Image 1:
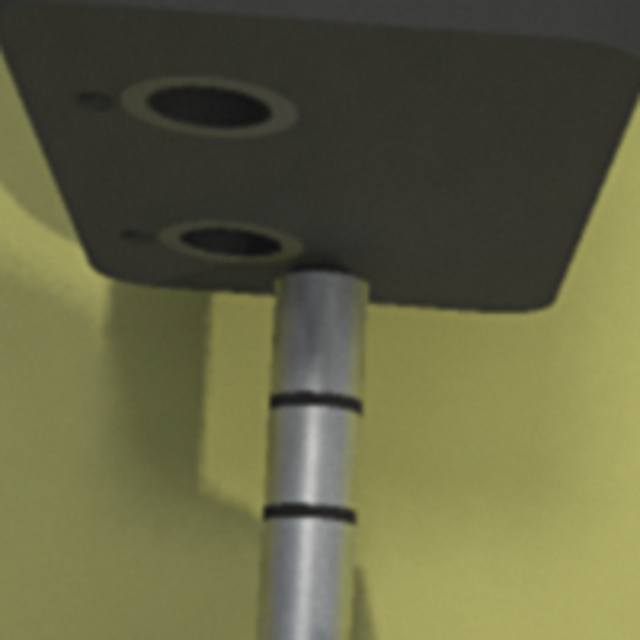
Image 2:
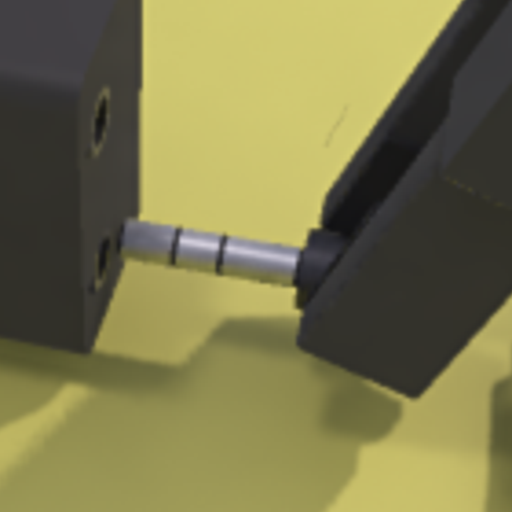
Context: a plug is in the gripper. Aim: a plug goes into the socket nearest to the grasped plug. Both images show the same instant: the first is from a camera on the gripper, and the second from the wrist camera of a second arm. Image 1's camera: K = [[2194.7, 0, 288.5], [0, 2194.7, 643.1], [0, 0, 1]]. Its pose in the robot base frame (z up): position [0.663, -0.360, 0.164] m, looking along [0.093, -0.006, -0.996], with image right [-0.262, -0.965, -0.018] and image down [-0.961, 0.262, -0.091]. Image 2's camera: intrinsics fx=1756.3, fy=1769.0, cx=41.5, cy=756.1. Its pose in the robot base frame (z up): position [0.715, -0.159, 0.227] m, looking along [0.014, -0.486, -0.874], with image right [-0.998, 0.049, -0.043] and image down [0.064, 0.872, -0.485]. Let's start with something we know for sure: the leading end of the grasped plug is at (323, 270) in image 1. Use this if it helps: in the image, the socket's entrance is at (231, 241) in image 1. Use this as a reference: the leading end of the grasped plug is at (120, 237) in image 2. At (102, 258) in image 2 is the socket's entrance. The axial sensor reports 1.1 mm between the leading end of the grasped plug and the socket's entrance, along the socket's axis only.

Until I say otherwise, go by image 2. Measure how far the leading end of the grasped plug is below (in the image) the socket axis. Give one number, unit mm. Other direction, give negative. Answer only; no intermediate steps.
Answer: -3.6
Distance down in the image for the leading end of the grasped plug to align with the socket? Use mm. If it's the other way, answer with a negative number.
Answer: 3.6
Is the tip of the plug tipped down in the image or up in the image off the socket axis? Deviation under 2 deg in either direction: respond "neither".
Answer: neither
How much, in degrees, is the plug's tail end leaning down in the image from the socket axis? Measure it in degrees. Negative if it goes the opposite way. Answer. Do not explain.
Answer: -1.2
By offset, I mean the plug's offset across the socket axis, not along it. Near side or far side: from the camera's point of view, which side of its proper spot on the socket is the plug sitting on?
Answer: Far side
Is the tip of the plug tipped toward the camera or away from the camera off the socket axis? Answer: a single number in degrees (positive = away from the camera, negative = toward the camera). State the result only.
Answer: -1.1
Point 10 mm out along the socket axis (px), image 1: (218, 387)
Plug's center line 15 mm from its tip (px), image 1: (311, 488)
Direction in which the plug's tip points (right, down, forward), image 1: [0.05, -0.99, 0.09]
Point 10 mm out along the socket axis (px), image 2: (163, 270)
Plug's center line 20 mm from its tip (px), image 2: (241, 258)
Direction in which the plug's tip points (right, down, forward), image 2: [-0.96, -0.21, 0.17]
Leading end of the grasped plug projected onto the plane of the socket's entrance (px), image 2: (113, 236)
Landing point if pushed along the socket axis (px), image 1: (324, 254)
